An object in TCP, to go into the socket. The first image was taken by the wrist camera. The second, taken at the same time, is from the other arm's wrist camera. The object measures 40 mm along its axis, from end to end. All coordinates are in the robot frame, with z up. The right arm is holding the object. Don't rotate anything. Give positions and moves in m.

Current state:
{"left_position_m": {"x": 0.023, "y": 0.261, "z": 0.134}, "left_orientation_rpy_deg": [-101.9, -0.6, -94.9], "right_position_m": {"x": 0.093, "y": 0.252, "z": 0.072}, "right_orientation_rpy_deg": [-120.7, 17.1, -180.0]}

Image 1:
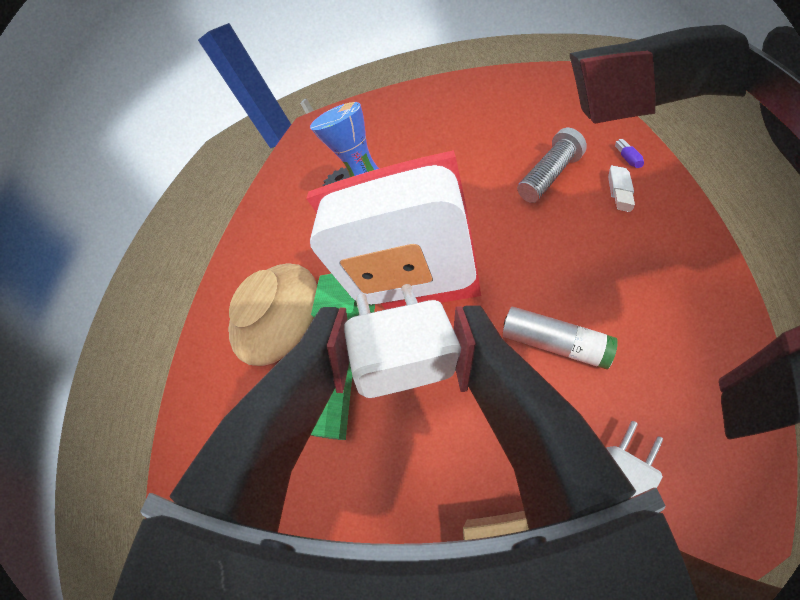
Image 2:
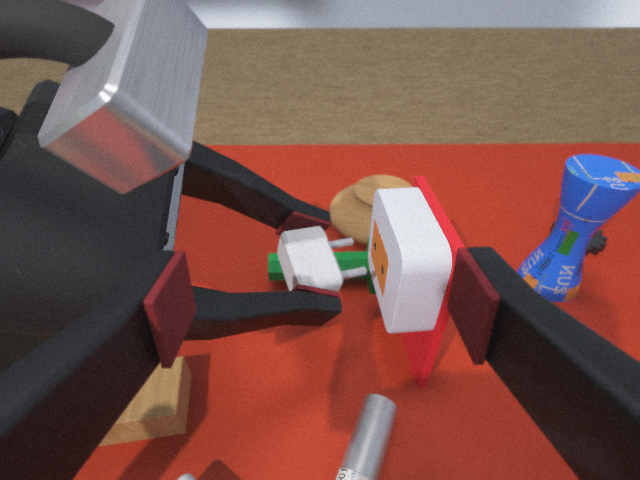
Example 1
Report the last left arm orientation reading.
[-101.9, -0.6, -94.9]
